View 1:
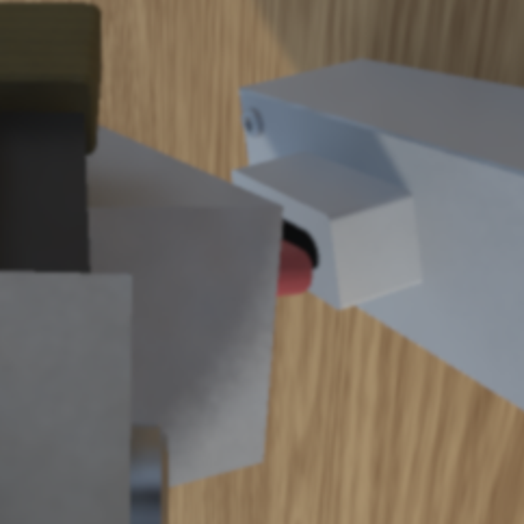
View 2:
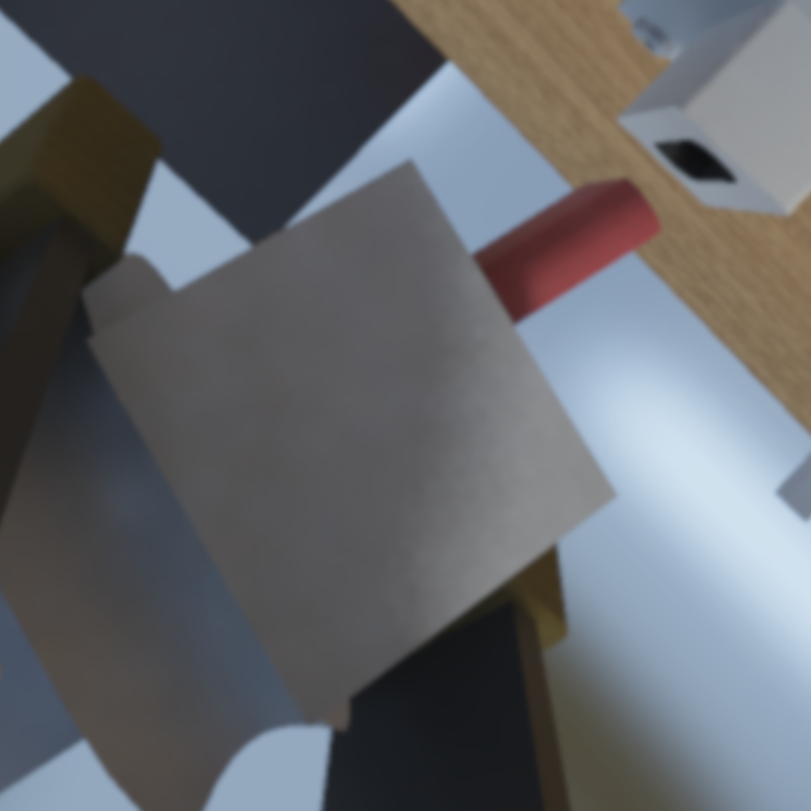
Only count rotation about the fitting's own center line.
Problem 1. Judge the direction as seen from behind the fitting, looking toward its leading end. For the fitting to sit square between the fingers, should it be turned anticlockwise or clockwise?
Clockwise
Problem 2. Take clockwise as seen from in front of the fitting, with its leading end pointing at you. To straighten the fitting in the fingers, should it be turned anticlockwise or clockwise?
Anticlockwise
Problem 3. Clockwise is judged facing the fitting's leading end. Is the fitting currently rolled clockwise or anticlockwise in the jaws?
Clockwise
